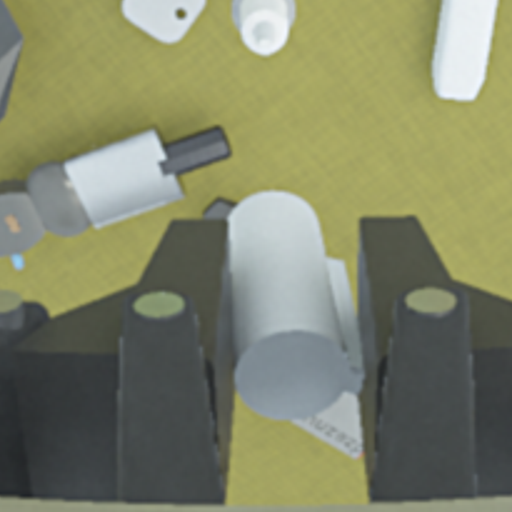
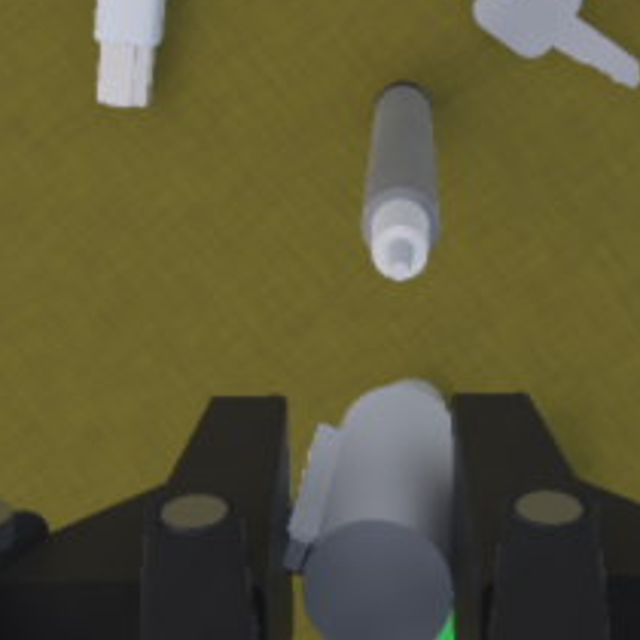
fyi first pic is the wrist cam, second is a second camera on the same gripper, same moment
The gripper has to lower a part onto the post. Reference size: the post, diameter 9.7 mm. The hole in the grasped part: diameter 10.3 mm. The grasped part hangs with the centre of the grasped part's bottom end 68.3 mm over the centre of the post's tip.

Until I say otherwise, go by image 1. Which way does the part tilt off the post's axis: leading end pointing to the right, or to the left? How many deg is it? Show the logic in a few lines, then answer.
Leading end at (271, 231)
30 mm back along its center line: (291, 369)
If it were straight, that would be at (278, 359)
The difference has a component of 12.7 px to the right
At about 9.37 px/mm, that's 12.7 / 9.37 = 1.4 mm
Its back end leans asin(1.4 / 30) = 3° that way, so its leading end points to the left
Answer: Left, 3°
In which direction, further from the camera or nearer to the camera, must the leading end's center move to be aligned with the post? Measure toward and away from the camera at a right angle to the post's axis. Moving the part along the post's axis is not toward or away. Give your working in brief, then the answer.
Image 1: leading end at (271, 231), post at (265, 46)
Image 2: leading end at (398, 441), post at (399, 271)
Let g be the gap along the axis, d the offset away from image 1's camera, and s the offset to the right in image 1
s ≈ -0.5 mm
In image 1 it looks 24.3 mm out along the axis: 0.3 g + 0.95 d = 24.3
In image 2 it looks 17.4 mm out along the axis: 0.31 g - 0.95 d + 0.06 s = 17.4
Solving: g = 68.4 mm, d = 4.0 mm
Answer: Nearer
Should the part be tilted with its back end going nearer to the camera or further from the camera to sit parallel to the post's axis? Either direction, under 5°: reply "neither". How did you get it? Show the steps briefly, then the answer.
Leading end at (271, 231)
30 mm back along its center line: (291, 369)
If it were straight, that would be at (278, 359)
The difference has a component of 10.7 px further from the camera
At about 7.6 px/mm, that's 10.7 / 7.6 = 1.4 mm
Its back end leans asin(1.4 / 30) = 3° that way, so its leading end points nearer to the camera
Answer: neither
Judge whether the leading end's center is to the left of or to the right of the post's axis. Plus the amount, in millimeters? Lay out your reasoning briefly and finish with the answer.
Leading end at (271, 231), post at (265, 46)
Gap along the axis ≈ 68.3 mm
Pushed straight on, it lands at (263, 65)
Its miss has a component of 2.9 px to the left
Scale that way ≈ 5.3 px/mm
Offset = 2.9 / 5.3 = 0.5 mm
Answer: Left, 0.5 mm
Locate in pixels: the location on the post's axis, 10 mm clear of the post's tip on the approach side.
(266, 63)
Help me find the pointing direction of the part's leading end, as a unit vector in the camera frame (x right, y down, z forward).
[-0.07, -0.31, 0.95]
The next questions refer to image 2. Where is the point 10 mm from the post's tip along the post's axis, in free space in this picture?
(398, 292)
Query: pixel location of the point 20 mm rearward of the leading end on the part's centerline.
(385, 528)
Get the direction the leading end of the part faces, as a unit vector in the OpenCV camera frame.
[0.10, -0.16, 0.98]
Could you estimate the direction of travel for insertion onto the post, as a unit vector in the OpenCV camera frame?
[0.05, -0.20, 0.98]
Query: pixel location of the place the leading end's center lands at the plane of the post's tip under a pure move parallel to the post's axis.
(402, 248)
